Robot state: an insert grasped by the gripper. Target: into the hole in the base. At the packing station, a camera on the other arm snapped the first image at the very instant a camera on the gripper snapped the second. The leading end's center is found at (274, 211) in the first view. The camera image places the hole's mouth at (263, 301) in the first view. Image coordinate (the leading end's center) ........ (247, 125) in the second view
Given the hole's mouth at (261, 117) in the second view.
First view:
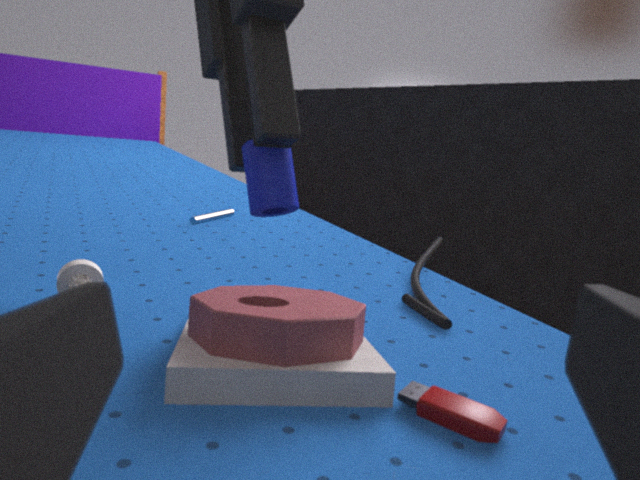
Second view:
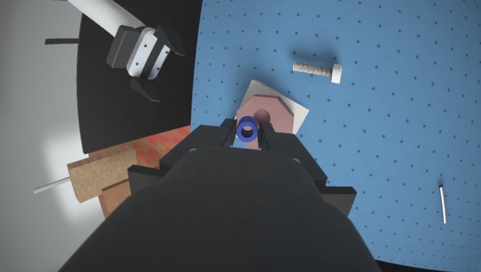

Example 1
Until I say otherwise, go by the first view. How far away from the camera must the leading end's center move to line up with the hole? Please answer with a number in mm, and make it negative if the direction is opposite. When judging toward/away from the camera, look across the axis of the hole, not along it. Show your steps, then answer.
The first view: leading end at (274, 211), hole at (263, 301)
The second view: leading end at (247, 125), hole at (261, 117)
Let g be the gap along the axis, d the offset away from the first view's camera, and s the offset to the right in the first view
s ≈ 2.0 mm
In the first view it looks 39.8 mm out along the axis: 0.98 g + 0.2 d = 39.8
In the second view it looks -3.4 mm across the axis (down is positive): 0.94 d + 0.34 s = -3.4
Solving: g = 41.5 mm, d = -4.3 mm
Answer: 4.3
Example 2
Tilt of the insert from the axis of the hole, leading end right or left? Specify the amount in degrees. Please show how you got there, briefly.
Leading end at (274, 211)
20 mm back along its center line: (269, 168)
If it were straight, that would be at (278, 165)
The difference has a component of 8.9 px left
At about 2.26 px/mm, that's 8.9 / 2.26 = 3.9 mm
Its rear end leans asin(3.9 / 20) = 11° that way, so its leading end points right
Answer: right, 11 deg
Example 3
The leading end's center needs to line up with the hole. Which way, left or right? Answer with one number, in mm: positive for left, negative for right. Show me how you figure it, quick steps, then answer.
Leading end at (274, 211), hole at (263, 301)
Gap along the axis ≈ 41.4 mm
Pushed straight in, it lands at (267, 303)
Its miss has a component of 4.4 px right
Scale that way ≈ 2.23 px/mm
Offset = 4.4 / 2.23 = 2.0 mm
Answer: 2.0
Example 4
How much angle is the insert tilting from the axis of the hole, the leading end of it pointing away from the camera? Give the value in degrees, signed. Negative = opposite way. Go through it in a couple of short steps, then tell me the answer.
If it were straight, the insert would be seen about 89° from end-on
It's seen about 103° from end-on
Its rear end leans 103 - 89 = 14° away from the camera, so its leading end points toward the camera
Answer: -14
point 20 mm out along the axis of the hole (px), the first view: (266, 257)
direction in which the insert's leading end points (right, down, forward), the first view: [0.14, 0.98, -0.17]
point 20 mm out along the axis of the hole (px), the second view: (257, 121)
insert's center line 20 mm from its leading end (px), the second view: (247, 129)
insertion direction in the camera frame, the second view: [0.37, -0.29, 0.88]
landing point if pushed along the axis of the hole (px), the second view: (258, 117)
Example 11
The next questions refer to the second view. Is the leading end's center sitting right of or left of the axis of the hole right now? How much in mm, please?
left, 4.7 mm
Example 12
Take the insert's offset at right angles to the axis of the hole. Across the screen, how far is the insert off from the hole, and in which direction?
4.7 mm to the left
